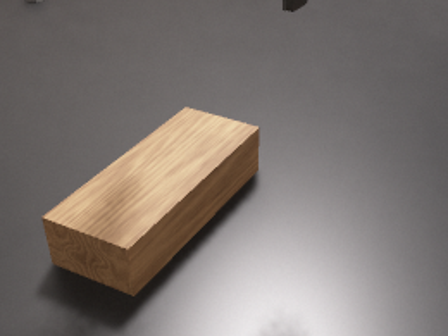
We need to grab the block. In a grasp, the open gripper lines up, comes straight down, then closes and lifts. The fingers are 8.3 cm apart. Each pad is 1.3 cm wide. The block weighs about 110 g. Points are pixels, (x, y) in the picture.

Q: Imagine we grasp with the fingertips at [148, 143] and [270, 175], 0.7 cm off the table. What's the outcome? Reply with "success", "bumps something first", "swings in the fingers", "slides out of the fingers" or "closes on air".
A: success
